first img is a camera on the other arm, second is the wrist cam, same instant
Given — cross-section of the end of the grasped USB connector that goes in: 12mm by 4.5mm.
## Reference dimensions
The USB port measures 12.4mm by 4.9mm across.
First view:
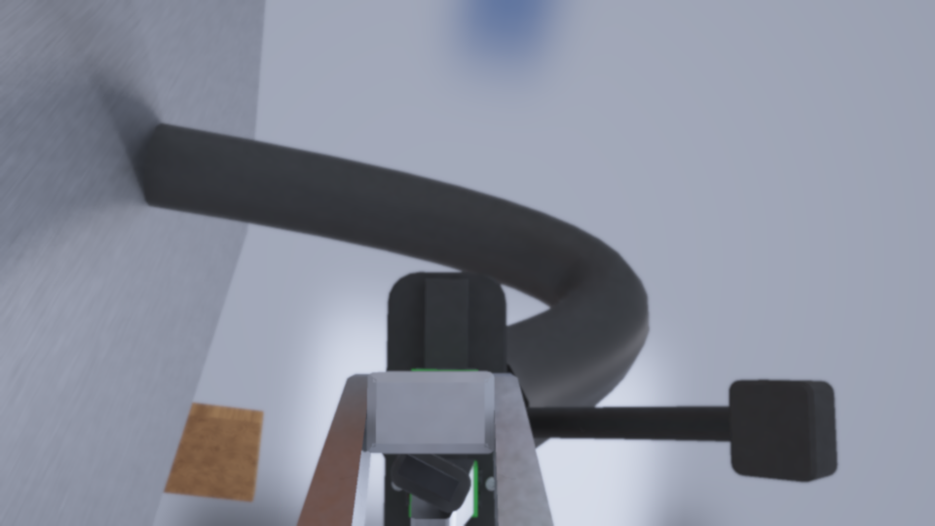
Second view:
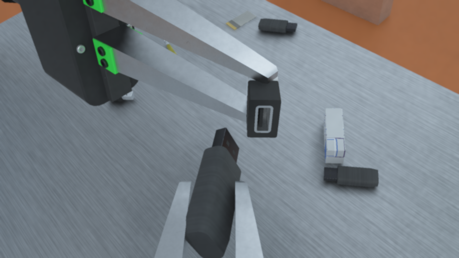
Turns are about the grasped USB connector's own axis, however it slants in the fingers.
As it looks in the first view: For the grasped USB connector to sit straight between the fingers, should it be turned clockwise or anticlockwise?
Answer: anticlockwise

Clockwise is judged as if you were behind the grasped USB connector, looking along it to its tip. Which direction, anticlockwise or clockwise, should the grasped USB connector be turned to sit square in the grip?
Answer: clockwise
